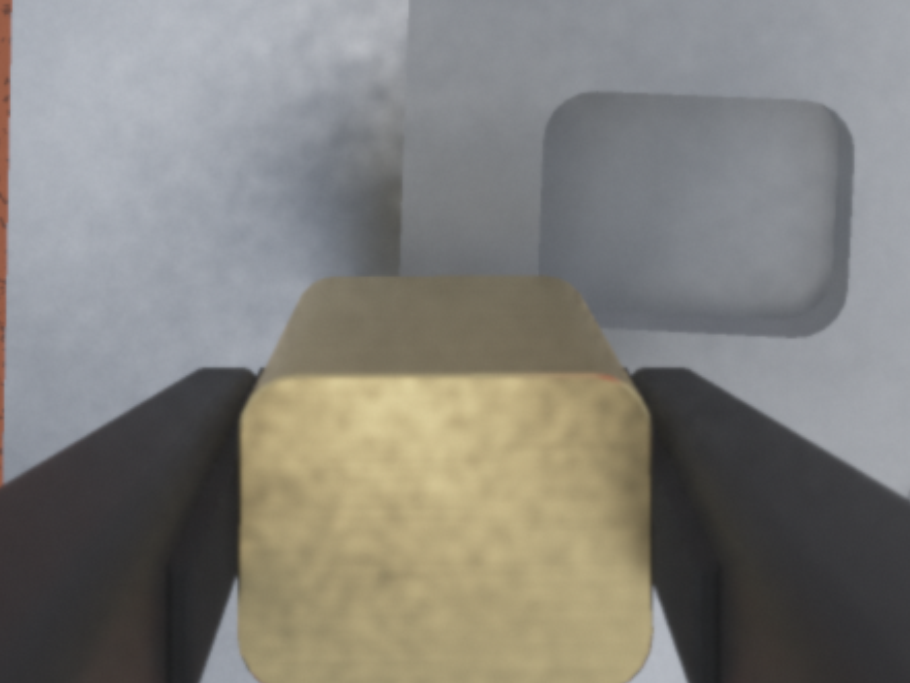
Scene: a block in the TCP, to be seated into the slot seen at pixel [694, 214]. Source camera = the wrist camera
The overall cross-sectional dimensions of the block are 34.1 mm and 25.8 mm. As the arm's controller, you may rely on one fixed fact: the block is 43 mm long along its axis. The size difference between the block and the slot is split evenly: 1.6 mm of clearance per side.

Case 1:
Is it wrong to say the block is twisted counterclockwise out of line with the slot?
No
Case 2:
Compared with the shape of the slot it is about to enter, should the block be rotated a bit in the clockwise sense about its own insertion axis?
Yes
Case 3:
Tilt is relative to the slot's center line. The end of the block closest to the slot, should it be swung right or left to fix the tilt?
It should be swung right.
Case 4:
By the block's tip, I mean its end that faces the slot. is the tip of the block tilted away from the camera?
yes
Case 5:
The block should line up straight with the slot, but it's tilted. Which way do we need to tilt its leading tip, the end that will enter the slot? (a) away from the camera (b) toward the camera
b
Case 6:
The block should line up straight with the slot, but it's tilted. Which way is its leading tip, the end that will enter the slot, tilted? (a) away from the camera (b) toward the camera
a
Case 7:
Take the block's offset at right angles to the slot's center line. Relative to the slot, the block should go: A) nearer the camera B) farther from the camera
A
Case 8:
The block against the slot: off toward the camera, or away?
away
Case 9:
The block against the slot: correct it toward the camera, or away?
toward the camera
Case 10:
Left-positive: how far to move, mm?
-33 mm
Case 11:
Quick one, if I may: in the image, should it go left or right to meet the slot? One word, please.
right
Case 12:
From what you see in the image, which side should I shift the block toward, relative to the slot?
The right
